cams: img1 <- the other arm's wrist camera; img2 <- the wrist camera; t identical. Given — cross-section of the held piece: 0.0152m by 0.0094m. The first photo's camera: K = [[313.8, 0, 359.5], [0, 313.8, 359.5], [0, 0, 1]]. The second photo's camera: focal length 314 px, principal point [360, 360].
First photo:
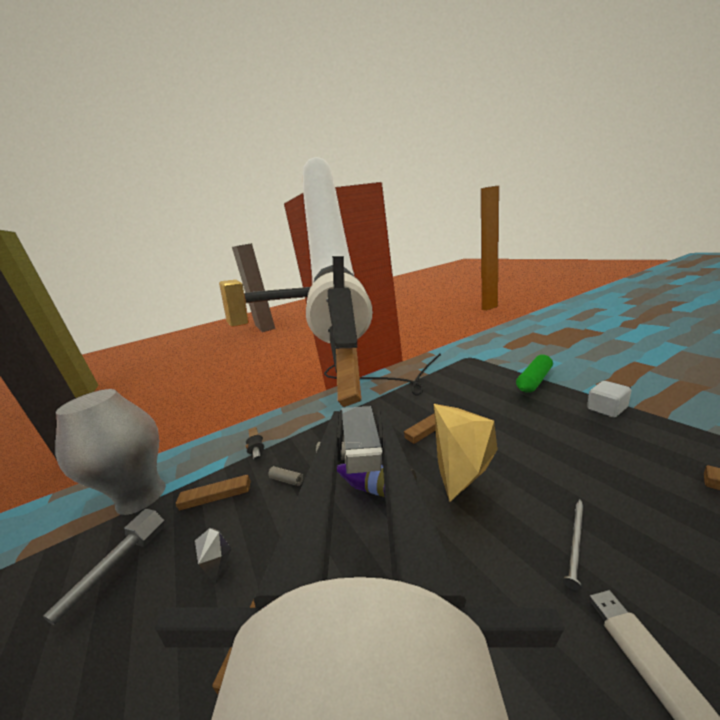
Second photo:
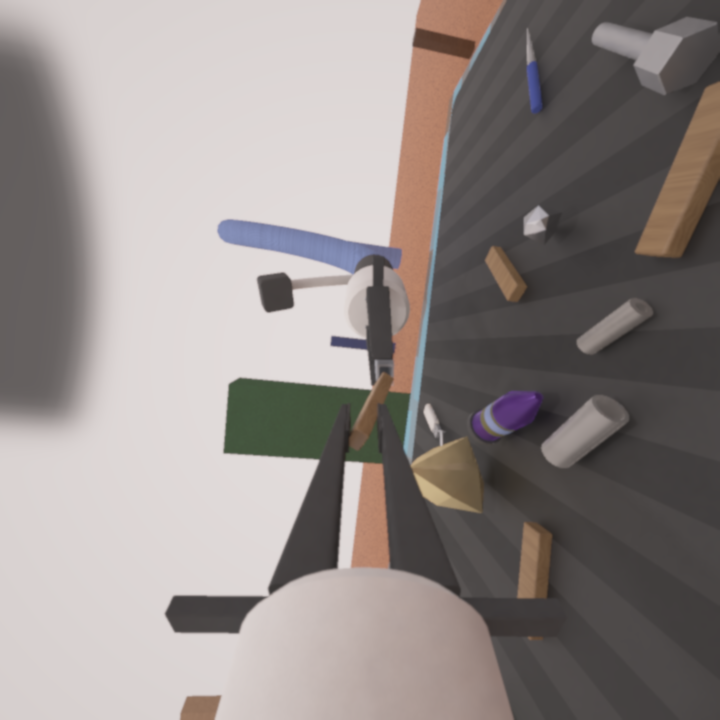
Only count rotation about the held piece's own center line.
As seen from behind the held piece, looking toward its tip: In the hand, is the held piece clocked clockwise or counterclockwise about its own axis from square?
Clockwise
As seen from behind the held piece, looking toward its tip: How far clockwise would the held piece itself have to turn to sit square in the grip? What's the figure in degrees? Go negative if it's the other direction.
-26.8
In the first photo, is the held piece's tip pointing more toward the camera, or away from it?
Toward
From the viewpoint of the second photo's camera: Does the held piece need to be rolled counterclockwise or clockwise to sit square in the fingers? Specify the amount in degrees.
26.8 deg counterclockwise
